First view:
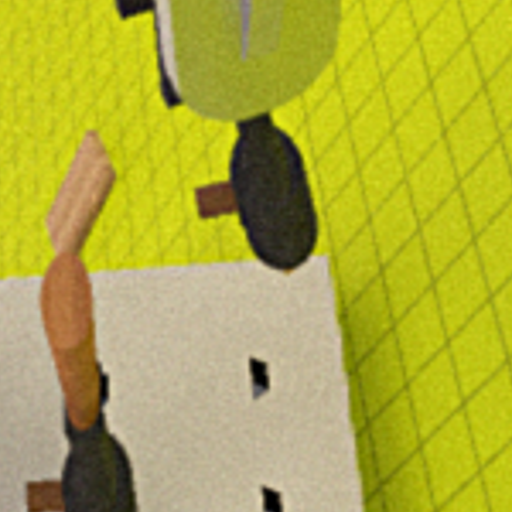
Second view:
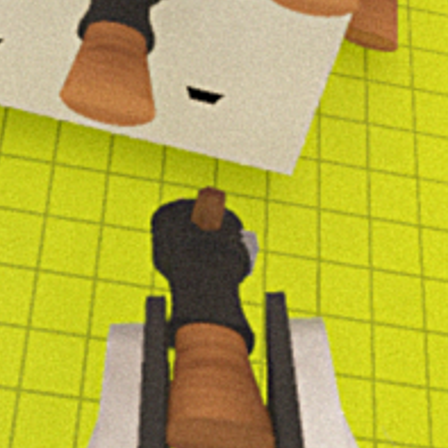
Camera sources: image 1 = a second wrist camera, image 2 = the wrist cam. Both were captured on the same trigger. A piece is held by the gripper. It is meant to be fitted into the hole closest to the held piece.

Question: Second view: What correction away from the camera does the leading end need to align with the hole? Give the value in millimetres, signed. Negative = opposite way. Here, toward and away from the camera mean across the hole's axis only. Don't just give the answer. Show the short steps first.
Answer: The second view: leading end at (194, 204), hole at (203, 96)
The first view: leading end at (290, 259), hole at (259, 377)
Let g be the gap along the axis, d the offset away from the second view's camera, and s the offset to the right in the second view
s ≈ -1.5 mm
In the second view it looks 14.4 mm out along the axis: 0.49 g + 0.87 d + 0.01 s = 14.4
In the first view it looks 3.7 mm across the axis (right is positive): 0.94 d - 0.35 s = 3.7
Solving: g = 23.4 mm, d = 3.4 mm
So: -3.4

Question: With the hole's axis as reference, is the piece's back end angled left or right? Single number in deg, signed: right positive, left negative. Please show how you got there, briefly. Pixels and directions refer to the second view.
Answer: Leading end at (194, 204)
30 mm back along its center line: (209, 327)
If it were straight, that would be at (196, 360)
The difference has a component of 12.9 px right
At about 9.13 px/mm, that's 12.9 / 9.13 = 1.4 mm
Its back end leans asin(1.4 / 30) = 3° that way, so its leading end points left
So: 3

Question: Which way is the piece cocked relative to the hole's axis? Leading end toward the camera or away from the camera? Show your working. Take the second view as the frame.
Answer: Leading end at (194, 204)
30 mm back along its center line: (209, 327)
If it were straight, that would be at (196, 360)
The difference has a component of 30.8 px toward the camera
At about 7.28 px/mm, that's 30.8 / 7.28 = 4.2 mm
Its back end leans asin(4.2 / 30) = 8° that way, so its leading end points away from the camera
So: Away
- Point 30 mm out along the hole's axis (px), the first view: (255, 222)
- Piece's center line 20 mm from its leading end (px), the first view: (259, 143)
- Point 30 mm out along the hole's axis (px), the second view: (206, 210)
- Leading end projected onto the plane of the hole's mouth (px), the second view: (193, 115)
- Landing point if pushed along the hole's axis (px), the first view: (291, 378)
